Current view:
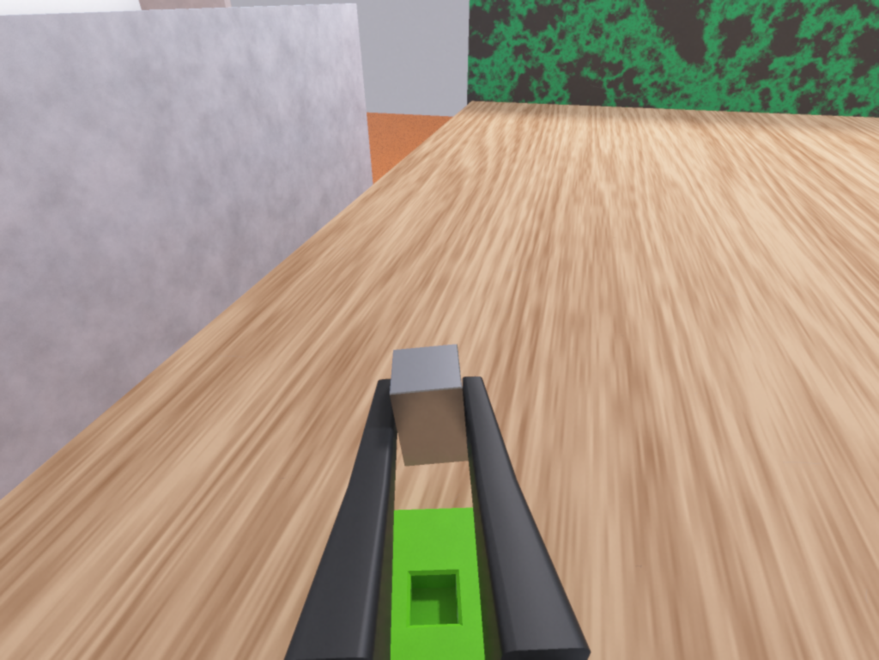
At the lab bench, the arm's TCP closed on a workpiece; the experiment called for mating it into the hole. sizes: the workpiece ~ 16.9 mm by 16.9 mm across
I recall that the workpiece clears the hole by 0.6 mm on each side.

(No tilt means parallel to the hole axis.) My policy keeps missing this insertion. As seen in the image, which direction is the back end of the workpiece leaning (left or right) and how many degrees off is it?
Left, 5 degrees
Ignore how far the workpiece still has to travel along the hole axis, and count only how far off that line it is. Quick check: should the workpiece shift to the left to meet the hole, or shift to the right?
It should shift to the left.
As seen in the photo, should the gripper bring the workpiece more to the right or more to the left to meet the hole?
It should bring it more to the left.
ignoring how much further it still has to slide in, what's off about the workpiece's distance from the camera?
it's too far
